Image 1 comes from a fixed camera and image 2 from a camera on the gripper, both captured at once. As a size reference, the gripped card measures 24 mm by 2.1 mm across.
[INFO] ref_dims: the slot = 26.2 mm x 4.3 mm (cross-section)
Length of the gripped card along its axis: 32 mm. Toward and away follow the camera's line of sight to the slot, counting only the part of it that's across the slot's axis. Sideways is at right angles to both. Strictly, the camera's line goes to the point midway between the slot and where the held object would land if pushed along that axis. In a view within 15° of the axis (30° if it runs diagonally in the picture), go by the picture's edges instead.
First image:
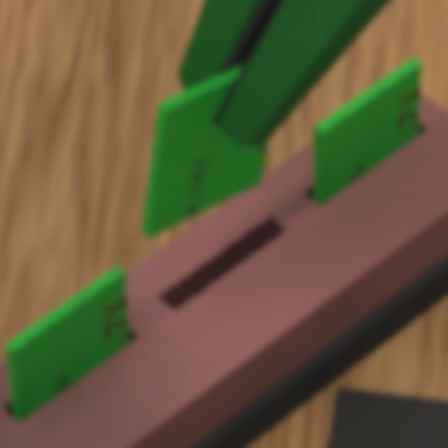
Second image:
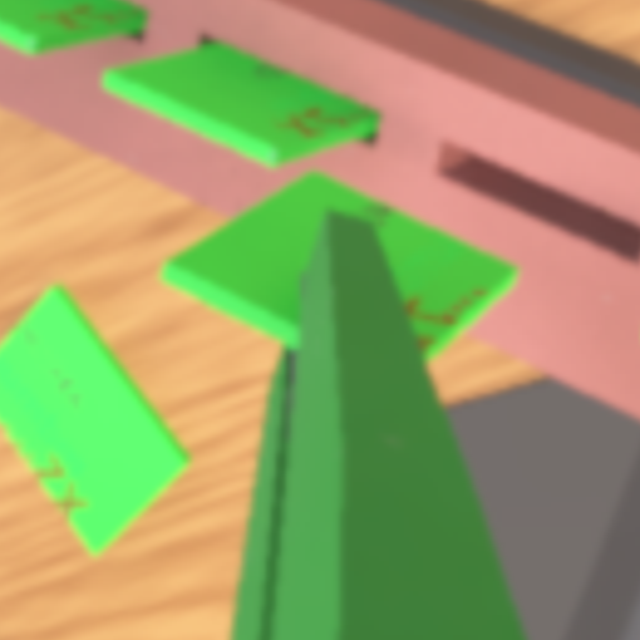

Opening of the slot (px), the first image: (222, 262)
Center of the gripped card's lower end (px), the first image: (201, 207)
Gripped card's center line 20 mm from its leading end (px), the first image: (213, 128)
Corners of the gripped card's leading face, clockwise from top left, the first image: (141, 231), (254, 176), (261, 184), (148, 239)
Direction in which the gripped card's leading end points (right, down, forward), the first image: [-0.15, 0.68, 0.71]
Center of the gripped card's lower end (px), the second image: (412, 225)
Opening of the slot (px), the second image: (537, 201)
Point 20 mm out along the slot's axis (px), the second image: (447, 242)
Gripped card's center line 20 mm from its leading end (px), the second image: (331, 286)
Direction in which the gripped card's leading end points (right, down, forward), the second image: [0.41, -0.21, 0.89]
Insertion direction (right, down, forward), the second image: [0.53, -0.15, 0.83]
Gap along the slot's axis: 20.1 mm
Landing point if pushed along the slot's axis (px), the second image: (504, 185)
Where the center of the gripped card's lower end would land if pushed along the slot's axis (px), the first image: (204, 275)
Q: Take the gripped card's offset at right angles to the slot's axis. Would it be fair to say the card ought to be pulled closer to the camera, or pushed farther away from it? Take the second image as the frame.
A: pulled
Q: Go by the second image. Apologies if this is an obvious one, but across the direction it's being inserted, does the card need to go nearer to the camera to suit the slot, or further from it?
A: nearer
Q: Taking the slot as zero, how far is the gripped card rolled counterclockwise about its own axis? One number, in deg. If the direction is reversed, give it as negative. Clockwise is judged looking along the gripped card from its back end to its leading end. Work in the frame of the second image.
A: -5
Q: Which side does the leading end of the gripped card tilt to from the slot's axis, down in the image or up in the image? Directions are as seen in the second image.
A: Up
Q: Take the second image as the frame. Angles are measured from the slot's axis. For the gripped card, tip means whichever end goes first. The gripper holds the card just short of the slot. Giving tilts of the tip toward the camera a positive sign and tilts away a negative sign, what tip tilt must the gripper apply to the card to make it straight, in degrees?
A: +6°
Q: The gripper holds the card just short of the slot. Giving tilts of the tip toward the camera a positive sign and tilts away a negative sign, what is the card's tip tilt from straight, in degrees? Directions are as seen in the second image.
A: -6°
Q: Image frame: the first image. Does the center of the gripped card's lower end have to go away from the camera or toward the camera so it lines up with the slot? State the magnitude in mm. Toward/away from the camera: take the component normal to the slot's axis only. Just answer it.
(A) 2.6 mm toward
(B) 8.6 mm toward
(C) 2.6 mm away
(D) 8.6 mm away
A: C
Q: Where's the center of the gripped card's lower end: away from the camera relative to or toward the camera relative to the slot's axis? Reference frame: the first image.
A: Toward
